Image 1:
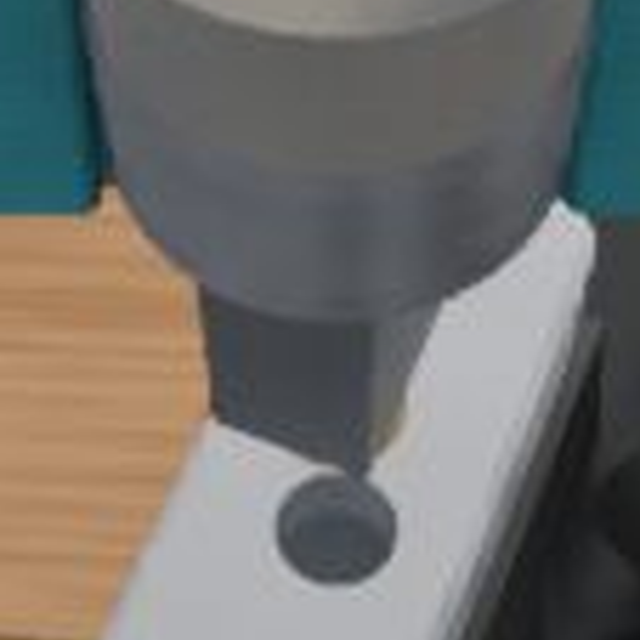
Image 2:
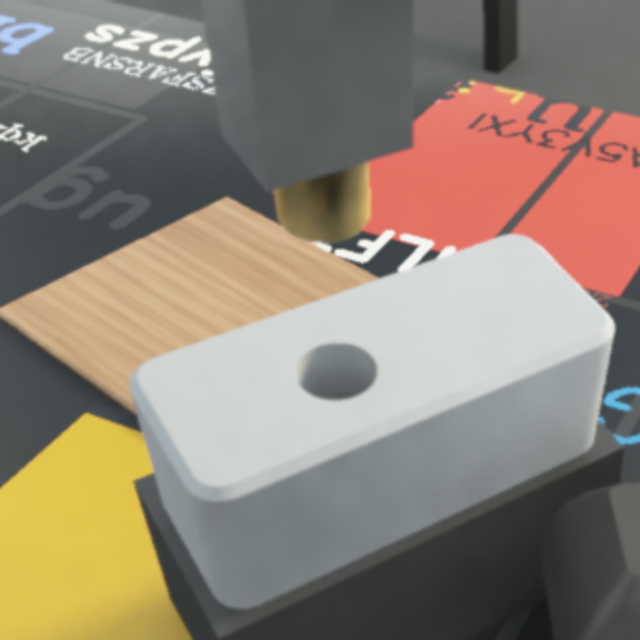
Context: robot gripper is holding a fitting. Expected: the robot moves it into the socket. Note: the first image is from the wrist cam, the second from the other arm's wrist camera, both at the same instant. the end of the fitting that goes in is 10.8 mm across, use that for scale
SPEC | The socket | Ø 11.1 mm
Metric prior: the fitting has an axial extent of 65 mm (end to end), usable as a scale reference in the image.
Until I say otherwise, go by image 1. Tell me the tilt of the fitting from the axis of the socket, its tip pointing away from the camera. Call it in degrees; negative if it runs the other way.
0.0

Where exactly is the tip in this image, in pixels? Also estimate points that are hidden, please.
(337, 406)

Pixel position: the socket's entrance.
(336, 528)

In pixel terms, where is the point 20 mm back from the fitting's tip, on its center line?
(337, 280)

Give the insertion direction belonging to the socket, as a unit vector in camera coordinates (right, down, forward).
[-0.02, 0.48, 0.87]

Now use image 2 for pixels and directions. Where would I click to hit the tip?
(324, 215)

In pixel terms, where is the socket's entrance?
(336, 370)

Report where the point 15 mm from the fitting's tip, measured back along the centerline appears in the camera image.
(315, 100)

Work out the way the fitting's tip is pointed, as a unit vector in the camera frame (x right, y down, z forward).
[-0.08, 0.64, 0.76]

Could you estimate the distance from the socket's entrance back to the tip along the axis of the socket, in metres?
0.026

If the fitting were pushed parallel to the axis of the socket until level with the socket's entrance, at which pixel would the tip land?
(336, 370)

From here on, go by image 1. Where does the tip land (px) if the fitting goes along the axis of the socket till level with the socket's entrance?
(336, 528)

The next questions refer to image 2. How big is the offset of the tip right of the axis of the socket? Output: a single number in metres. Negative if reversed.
0.000
